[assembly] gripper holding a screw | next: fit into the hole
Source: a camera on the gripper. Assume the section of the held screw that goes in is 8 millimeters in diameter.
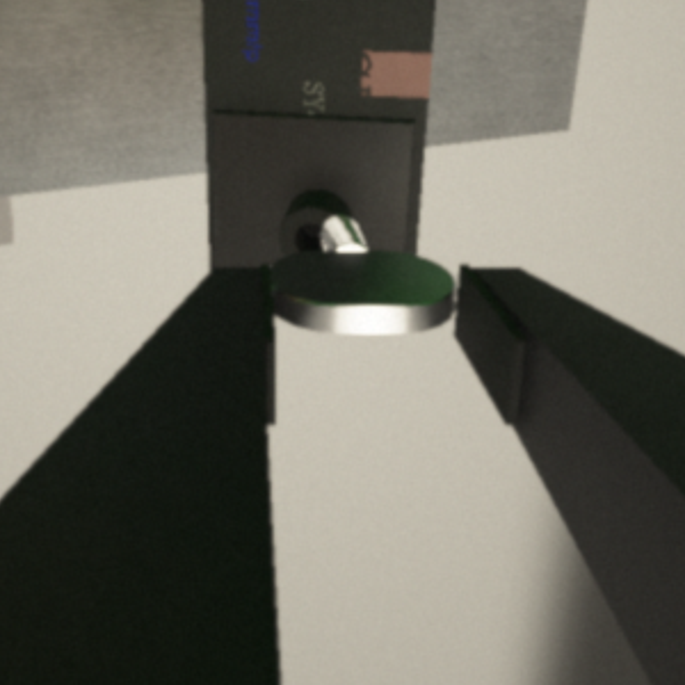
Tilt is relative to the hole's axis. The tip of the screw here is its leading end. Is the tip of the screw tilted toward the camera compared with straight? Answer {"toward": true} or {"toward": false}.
{"toward": false}
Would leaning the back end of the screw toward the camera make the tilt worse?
Yes
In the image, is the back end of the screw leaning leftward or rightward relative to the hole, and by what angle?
Rightward, 12°
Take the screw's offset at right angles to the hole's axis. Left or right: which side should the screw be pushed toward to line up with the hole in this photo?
left
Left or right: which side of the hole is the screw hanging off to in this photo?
right
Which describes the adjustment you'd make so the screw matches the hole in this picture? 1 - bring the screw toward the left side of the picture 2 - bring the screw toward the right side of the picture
1
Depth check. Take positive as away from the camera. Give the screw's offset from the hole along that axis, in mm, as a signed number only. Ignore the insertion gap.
-9.1
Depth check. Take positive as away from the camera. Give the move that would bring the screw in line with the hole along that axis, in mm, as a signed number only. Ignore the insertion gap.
+9.1
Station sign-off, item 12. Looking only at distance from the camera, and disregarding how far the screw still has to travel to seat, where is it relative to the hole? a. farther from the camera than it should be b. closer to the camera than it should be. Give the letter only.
b
